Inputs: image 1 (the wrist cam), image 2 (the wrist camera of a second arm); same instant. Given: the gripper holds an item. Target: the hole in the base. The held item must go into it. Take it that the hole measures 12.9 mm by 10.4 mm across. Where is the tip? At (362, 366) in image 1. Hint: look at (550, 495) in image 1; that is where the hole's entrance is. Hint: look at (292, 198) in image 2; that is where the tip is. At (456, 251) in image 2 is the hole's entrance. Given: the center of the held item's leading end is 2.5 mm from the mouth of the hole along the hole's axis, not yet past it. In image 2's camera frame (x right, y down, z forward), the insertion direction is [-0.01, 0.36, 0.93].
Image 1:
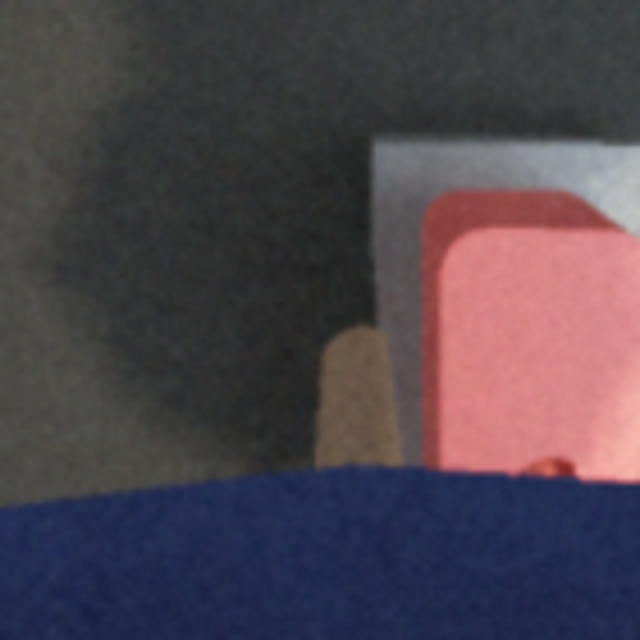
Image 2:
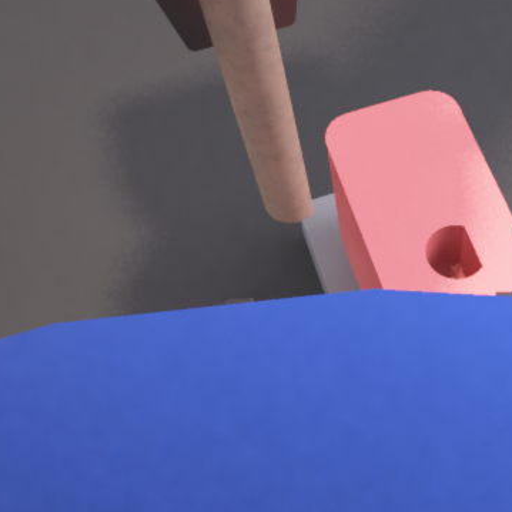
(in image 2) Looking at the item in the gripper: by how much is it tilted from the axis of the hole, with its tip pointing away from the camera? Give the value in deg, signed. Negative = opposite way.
0
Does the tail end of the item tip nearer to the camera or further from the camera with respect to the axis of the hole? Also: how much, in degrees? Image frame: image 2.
0 degrees
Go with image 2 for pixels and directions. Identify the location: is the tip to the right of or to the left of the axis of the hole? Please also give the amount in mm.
33.4 mm left
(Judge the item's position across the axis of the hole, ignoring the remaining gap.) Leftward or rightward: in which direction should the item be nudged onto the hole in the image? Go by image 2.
Rightward
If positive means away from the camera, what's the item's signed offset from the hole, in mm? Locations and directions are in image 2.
+13.9 mm
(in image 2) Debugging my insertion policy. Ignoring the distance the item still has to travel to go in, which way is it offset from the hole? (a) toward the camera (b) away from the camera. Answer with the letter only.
b
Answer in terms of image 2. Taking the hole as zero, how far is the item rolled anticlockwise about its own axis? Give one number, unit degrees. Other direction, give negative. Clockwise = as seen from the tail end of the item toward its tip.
0
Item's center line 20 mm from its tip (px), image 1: (365, 413)
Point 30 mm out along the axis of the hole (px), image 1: (588, 588)
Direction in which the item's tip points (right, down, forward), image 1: [-0.06, -0.46, 0.88]
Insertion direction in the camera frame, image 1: [-0.06, -0.46, 0.88]
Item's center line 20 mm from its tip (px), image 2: (276, 137)
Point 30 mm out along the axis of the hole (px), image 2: (467, 163)
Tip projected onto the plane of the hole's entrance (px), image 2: (293, 205)
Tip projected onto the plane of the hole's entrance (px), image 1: (362, 361)
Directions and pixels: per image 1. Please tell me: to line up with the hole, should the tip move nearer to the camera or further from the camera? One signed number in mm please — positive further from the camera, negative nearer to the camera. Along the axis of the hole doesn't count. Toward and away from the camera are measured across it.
28.8
